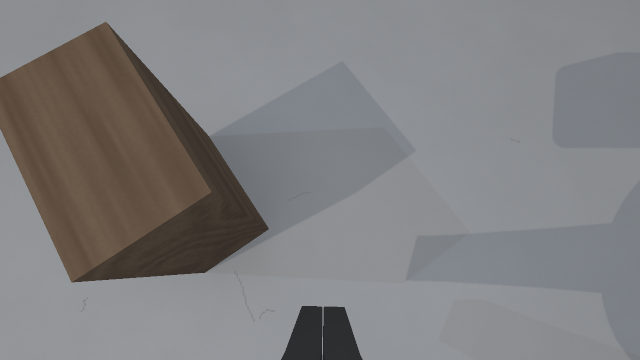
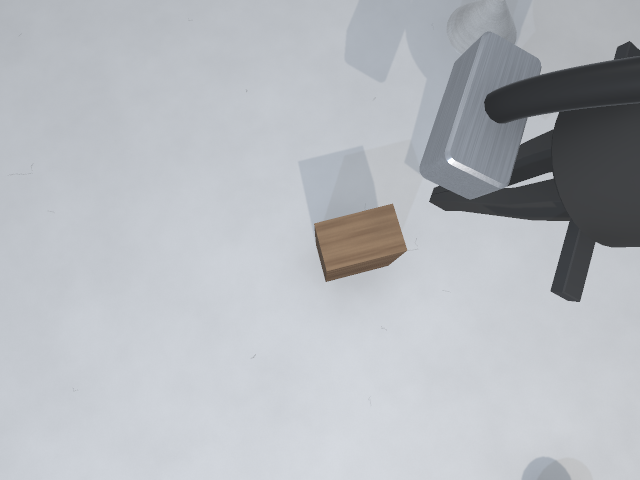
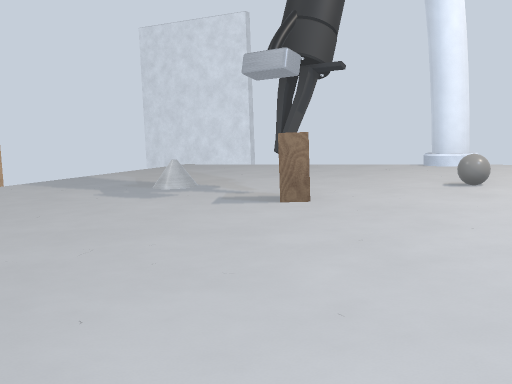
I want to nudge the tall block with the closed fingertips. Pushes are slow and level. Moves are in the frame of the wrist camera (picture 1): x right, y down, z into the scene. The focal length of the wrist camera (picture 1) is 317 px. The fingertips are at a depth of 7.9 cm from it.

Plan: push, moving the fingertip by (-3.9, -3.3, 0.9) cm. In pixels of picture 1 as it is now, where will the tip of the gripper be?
(182, 198)

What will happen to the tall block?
It slides along with almost no turn.

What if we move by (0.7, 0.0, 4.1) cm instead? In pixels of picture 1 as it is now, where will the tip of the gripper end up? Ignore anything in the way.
(339, 281)

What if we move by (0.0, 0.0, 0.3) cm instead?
(322, 329)

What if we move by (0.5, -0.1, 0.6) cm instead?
(339, 320)
